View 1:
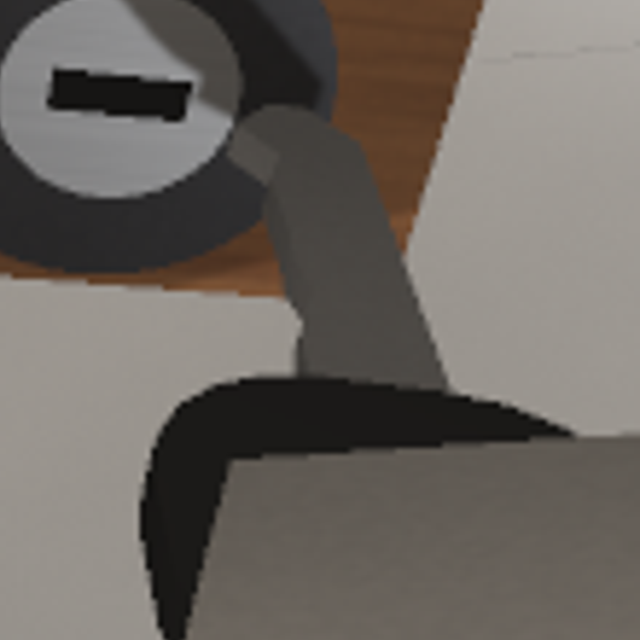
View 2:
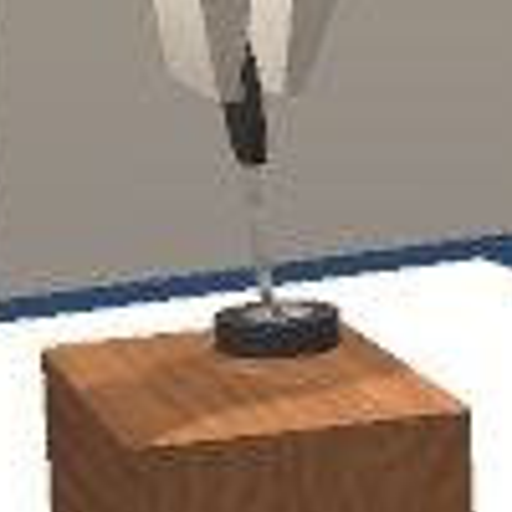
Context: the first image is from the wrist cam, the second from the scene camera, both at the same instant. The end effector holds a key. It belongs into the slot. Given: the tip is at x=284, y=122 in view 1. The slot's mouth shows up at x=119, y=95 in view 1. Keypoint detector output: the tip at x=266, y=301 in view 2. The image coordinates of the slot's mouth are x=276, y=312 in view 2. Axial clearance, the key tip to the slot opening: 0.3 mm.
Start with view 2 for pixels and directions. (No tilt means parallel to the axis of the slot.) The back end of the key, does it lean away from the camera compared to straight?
No
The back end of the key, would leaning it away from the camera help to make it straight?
Yes
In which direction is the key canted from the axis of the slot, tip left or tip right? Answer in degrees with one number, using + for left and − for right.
-4
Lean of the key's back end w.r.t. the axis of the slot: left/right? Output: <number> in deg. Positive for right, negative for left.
-4
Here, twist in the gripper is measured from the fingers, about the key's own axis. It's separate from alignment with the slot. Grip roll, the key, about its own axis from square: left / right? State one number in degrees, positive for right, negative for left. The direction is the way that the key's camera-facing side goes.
-23
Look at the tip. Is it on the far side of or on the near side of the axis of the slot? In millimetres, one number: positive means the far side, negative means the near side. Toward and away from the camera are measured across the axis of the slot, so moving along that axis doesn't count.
9.0
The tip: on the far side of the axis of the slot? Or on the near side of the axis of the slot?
far side
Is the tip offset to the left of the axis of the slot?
yes
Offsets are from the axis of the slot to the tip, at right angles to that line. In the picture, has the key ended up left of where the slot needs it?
Yes
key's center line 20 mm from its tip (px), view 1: x=351, y=326
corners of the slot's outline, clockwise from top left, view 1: x=53, y=67, x=193, y=82, x=184, y=122, x=45, y=108
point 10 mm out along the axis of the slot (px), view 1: x=148, y=206
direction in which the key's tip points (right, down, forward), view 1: [-0.21, -0.65, 0.73]
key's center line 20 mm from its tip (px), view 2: x=254, y=198
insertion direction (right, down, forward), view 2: [0.05, 1.00, 0.06]
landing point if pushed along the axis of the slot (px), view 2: x=267, y=303
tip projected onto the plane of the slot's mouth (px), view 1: x=283, y=119
